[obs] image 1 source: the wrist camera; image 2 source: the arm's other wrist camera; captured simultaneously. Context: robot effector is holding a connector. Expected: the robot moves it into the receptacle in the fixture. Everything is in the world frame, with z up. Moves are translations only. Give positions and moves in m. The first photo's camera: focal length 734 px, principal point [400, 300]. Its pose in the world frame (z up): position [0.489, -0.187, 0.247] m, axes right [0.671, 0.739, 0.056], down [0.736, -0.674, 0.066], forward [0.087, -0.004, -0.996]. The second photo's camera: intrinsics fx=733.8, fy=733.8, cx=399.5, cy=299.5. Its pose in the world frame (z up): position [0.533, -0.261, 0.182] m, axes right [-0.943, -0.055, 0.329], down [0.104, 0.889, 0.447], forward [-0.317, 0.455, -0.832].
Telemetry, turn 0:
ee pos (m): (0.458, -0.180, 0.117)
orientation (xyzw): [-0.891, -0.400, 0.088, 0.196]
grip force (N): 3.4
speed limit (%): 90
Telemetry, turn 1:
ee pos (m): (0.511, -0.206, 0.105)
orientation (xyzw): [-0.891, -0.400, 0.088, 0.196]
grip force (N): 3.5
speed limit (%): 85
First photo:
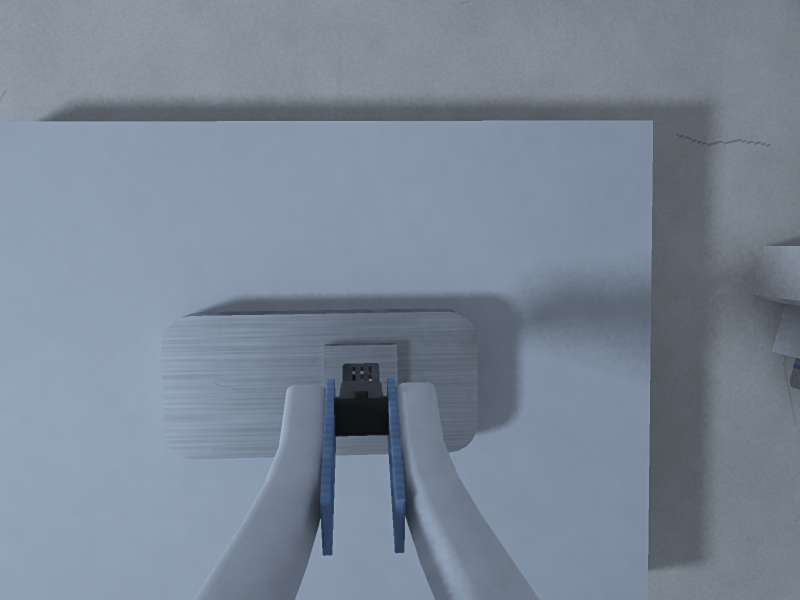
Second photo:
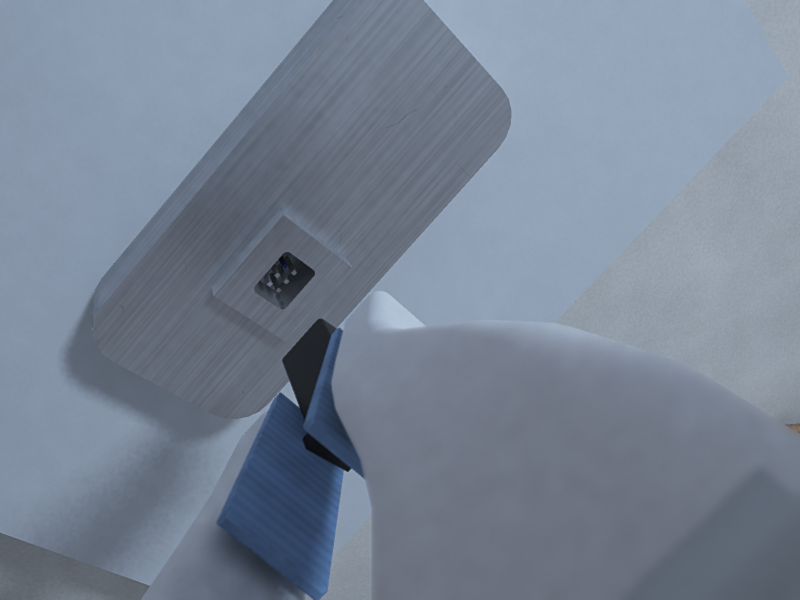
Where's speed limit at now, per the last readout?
85%
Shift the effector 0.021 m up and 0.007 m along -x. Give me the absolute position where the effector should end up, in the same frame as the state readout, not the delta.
(0.504, -0.206, 0.126)
